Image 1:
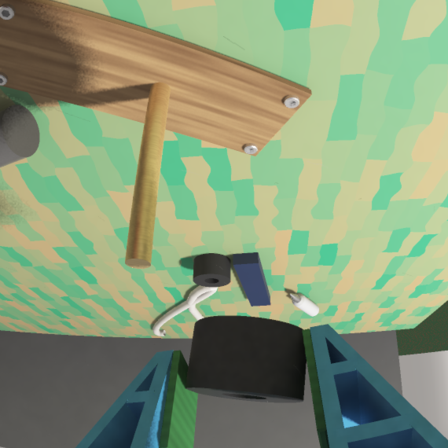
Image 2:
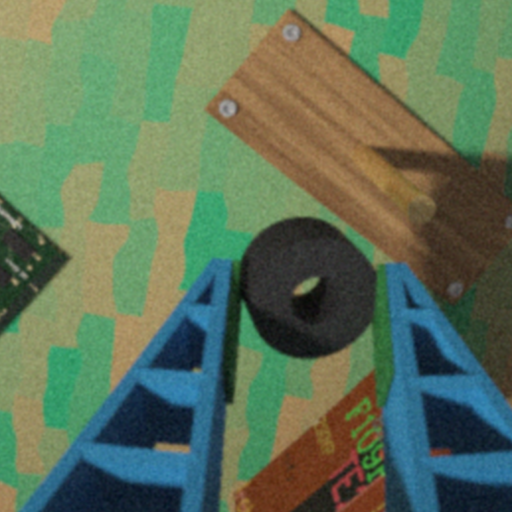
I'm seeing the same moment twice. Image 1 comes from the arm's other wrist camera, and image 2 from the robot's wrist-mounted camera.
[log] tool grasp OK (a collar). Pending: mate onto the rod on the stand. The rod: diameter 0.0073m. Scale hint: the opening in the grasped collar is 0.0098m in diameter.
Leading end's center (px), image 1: (251, 330)
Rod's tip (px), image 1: (137, 263)
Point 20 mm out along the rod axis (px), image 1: (131, 334)
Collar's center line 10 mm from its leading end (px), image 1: (246, 374)
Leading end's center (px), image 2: (297, 273)
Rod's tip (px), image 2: (421, 209)
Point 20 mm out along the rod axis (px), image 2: (447, 234)
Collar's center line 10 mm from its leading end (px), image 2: (309, 291)
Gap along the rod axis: 22 mm
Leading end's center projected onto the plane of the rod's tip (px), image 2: (286, 240)
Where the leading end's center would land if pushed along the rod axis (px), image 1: (249, 242)
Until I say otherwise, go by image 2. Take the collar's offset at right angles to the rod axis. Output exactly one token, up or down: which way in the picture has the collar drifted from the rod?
down
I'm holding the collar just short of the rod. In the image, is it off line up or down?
down
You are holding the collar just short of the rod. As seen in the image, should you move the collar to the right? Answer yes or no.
Yes
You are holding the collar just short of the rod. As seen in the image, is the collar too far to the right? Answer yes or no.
No
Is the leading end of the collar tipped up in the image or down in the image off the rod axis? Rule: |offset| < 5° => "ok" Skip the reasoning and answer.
ok
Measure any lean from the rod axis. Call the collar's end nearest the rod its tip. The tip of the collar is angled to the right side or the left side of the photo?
It is angled to the left side.
